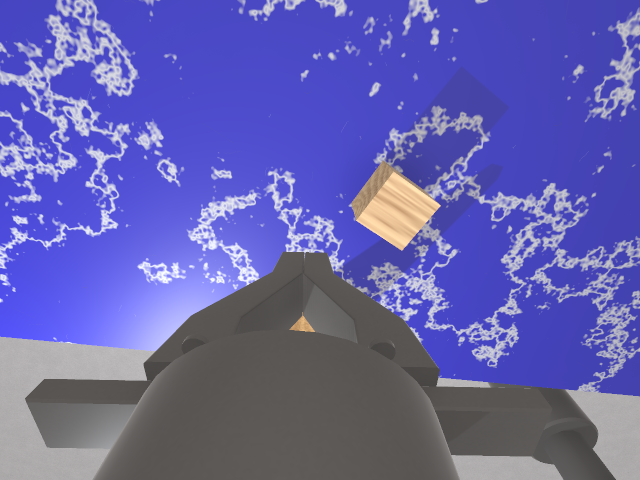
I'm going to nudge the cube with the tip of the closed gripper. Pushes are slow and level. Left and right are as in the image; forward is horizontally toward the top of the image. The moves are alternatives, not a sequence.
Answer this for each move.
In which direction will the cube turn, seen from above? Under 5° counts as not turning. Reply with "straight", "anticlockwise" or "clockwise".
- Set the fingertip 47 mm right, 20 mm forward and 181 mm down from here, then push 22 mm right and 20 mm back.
clockwise
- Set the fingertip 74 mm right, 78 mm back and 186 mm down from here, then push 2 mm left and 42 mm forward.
anticlockwise
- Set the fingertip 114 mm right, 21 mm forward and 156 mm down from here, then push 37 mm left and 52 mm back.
clockwise
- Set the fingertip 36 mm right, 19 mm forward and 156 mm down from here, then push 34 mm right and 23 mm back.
clockwise
